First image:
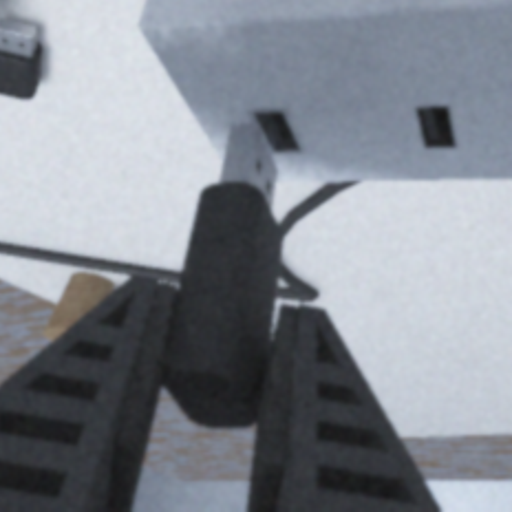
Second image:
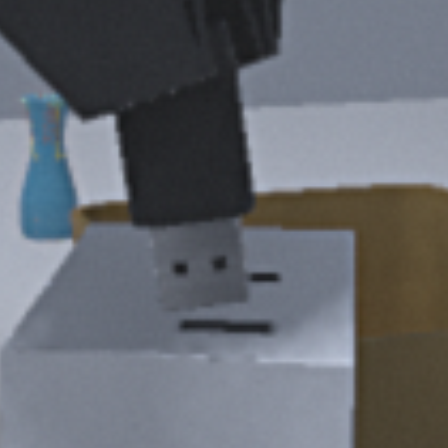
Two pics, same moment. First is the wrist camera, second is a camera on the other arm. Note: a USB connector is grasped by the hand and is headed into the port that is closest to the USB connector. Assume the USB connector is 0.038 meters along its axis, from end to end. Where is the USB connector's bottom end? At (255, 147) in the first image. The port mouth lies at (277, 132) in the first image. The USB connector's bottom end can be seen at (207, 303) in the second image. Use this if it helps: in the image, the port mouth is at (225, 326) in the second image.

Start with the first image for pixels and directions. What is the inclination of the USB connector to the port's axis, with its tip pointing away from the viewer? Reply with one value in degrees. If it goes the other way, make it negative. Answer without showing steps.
10
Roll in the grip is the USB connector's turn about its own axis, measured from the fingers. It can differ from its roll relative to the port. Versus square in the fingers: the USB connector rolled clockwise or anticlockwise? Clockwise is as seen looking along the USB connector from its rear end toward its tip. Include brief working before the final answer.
Across its tip, its midline runs from (241, 148) to (268, 146)
Square in the fingers, that would run from (241, 145) to (269, 150)
So it's rolled about 23° anticlockwise
So: anticlockwise
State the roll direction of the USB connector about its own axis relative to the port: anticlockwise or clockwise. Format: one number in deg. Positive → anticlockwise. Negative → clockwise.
2
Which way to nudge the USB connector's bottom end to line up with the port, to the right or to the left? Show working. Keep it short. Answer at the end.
Tip at (255, 147), port at (277, 132)
Gap along the axis ≈ 4.0 mm
Pushed straight in, it lands at (258, 125)
Its miss has a component of 20.1 px to the left
Scale that way ≈ 6.17 px/mm
Offset = 20.1 / 6.17 = 3.3 mm
So: right
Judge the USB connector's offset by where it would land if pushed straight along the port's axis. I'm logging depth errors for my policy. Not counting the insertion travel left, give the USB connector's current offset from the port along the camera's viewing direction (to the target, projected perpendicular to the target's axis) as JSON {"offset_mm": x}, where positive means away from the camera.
{"offset_mm": -1.3}
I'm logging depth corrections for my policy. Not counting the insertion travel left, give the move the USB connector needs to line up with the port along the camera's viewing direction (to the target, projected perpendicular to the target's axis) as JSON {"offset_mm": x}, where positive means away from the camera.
{"offset_mm": 1.3}
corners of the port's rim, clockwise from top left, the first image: (252, 112), (283, 111), (301, 151), (273, 151)
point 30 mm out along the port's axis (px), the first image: (250, 327)
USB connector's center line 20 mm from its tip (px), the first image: (233, 265)
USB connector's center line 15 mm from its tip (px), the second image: (190, 195)
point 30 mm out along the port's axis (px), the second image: (228, 111)
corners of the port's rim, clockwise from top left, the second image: (182, 319), (271, 323), (269, 334), (178, 330)
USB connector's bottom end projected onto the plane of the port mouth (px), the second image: (206, 331)
